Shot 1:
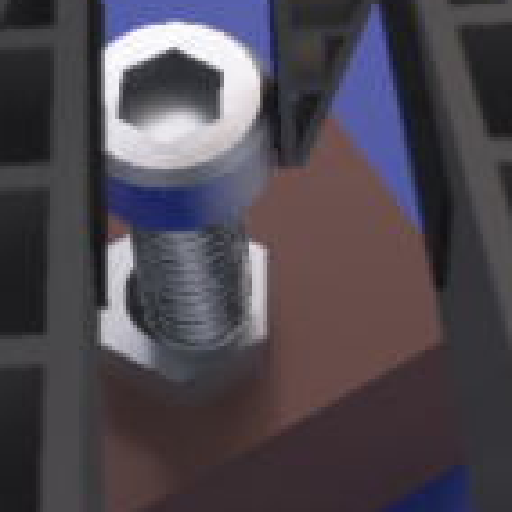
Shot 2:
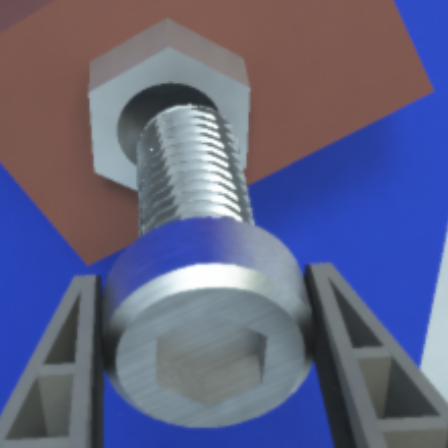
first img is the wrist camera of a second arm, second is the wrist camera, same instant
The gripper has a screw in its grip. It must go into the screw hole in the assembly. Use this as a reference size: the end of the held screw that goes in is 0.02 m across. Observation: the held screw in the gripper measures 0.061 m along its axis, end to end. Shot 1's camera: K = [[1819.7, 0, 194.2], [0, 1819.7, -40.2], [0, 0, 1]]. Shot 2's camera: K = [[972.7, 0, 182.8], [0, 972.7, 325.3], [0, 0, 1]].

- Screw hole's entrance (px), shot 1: [180, 292]
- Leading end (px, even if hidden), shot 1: [198, 303]
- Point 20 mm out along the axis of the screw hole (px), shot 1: [171, 236]
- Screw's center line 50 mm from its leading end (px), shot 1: [176, 138]
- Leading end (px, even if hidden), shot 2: [187, 148]
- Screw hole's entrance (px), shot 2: [170, 131]
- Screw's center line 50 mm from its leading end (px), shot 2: [205, 311]
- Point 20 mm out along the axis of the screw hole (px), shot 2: [175, 190]
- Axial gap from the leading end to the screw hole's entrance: 1.5 mm
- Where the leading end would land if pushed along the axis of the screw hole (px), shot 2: [187, 144]
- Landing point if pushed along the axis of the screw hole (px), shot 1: [198, 307]
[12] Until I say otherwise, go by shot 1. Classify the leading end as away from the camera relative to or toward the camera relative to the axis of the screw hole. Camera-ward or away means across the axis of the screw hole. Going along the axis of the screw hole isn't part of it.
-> Toward
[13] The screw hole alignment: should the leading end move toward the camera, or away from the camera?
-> Away
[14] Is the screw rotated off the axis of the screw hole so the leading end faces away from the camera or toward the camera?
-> Toward
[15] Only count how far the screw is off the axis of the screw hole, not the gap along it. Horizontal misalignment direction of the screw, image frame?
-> right
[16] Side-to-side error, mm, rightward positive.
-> 2.8 mm
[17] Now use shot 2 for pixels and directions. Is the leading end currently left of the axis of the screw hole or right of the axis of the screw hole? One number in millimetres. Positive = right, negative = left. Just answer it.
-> 3.0
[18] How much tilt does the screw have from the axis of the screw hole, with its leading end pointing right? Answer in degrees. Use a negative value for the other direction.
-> 0
